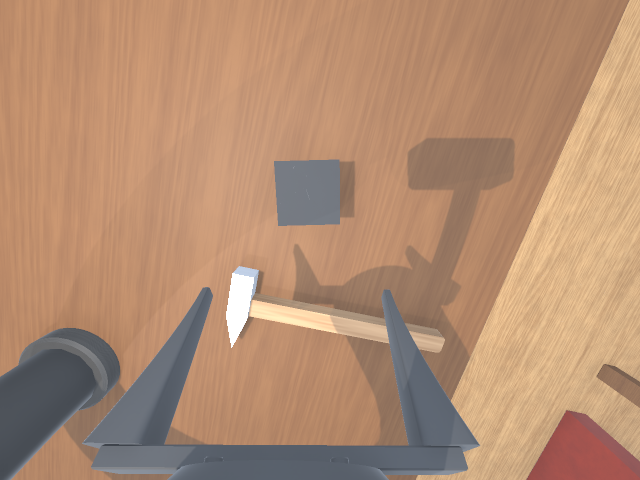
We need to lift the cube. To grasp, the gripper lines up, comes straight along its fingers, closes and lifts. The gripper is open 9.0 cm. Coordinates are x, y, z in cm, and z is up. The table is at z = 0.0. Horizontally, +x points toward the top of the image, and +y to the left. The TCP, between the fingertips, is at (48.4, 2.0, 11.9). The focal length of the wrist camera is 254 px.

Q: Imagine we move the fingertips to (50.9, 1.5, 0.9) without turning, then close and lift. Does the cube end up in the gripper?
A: Yes

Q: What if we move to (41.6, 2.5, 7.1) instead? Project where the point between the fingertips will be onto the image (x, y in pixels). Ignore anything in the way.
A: (297, 346)

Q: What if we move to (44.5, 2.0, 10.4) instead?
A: (300, 340)

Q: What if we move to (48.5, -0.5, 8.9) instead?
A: (340, 269)

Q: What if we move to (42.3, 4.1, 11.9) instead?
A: (263, 389)
